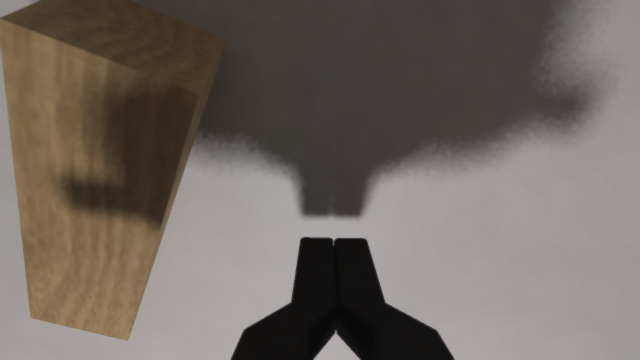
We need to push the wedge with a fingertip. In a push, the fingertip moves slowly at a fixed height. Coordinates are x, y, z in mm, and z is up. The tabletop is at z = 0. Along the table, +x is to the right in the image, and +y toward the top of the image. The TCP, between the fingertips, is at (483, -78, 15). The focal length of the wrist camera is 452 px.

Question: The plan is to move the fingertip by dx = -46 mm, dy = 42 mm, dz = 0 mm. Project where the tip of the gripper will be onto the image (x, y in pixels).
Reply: (139, 125)

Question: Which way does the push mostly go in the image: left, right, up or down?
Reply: left

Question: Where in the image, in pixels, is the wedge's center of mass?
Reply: (108, 179)

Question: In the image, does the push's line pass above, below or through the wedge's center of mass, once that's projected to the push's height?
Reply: Above it

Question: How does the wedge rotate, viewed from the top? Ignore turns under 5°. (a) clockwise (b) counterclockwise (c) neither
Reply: b

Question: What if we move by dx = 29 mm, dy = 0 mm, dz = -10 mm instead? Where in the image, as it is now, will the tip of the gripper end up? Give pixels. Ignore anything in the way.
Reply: (423, 230)
